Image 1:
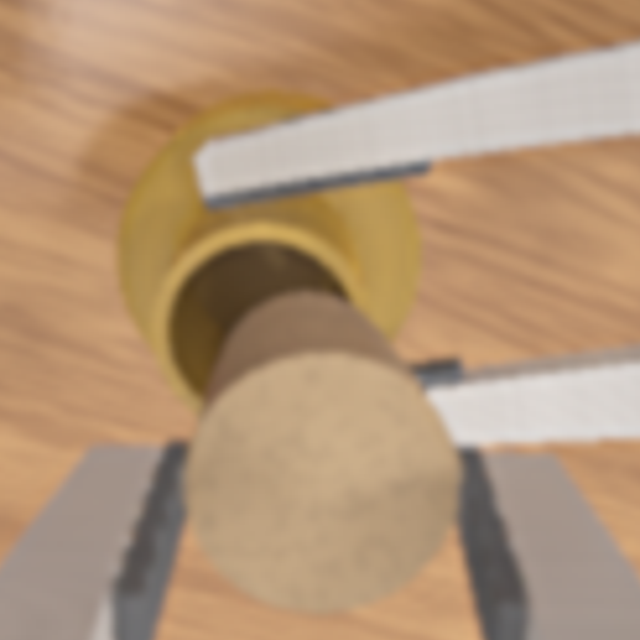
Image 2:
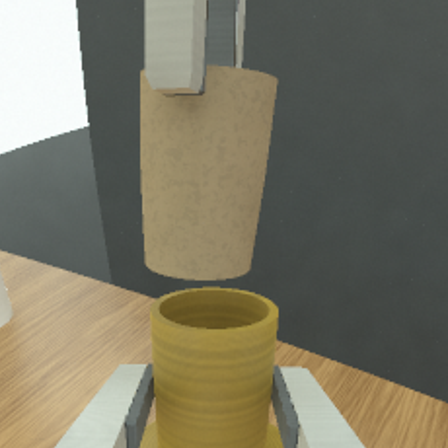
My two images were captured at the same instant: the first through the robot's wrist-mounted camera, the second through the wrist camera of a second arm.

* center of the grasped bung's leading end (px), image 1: (306, 379)
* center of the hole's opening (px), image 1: (261, 333)
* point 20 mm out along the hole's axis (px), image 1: (257, 385)
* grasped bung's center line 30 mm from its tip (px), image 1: (320, 467)
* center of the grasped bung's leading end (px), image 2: (197, 263)
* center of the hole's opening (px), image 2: (214, 307)
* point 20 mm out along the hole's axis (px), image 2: (216, 212)
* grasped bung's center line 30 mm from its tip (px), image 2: (207, 103)
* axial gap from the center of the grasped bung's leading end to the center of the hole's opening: 11 mm
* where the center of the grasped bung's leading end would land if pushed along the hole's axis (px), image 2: (197, 315)
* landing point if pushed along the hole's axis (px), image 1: (305, 351)
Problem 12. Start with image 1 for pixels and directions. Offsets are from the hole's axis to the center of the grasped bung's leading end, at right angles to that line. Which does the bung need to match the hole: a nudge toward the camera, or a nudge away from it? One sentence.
It needs a nudge toward the camera.
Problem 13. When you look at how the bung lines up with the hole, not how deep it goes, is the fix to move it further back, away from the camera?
No
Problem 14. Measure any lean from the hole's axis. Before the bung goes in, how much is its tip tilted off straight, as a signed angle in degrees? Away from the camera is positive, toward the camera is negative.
+3.1°
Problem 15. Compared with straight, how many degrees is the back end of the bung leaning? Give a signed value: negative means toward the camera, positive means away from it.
-3.1°
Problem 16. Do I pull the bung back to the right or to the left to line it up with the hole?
left
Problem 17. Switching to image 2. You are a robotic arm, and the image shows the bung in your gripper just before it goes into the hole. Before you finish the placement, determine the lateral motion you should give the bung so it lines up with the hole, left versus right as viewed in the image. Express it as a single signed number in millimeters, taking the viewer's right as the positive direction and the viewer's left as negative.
+3 mm
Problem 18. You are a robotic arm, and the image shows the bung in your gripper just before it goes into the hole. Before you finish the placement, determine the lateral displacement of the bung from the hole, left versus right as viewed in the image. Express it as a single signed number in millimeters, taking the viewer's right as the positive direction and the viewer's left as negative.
-3 mm
